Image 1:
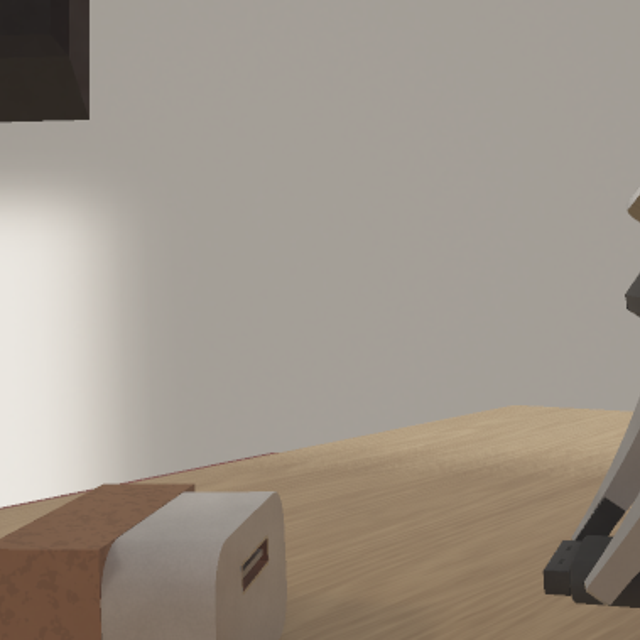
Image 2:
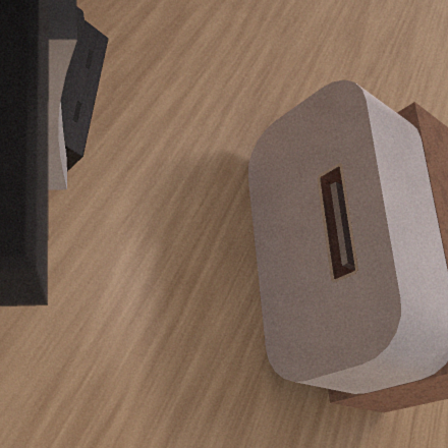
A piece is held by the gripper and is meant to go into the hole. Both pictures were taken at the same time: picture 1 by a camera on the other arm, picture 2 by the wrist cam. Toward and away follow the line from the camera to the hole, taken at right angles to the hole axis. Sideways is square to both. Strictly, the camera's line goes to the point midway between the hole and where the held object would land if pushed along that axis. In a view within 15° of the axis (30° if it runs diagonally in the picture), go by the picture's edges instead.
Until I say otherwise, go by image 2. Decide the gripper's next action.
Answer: Tilt the piece's rear end 9° down in the image and 9° towards the camera, pivoting on its leading end. Then push it straight in.
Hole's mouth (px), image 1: (255, 563)
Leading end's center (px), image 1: (553, 565)
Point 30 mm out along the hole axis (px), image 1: (368, 564)
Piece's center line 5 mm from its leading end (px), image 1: (574, 567)
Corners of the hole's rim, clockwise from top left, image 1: (267, 537), (268, 560), (242, 592), (241, 566)
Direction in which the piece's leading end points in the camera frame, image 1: [-0.91, 0.06, 0.40]
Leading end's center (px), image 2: (88, 103)
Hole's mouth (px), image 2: (337, 222)
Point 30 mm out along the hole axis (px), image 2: (258, 184)
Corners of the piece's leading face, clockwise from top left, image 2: (109, 38), (83, 157), (66, 173), (92, 57)
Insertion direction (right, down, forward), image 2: [0.78, 0.14, 0.60]
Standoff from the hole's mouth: 76 mm
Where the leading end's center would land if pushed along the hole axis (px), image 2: (337, 222)
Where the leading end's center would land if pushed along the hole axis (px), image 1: (255, 562)
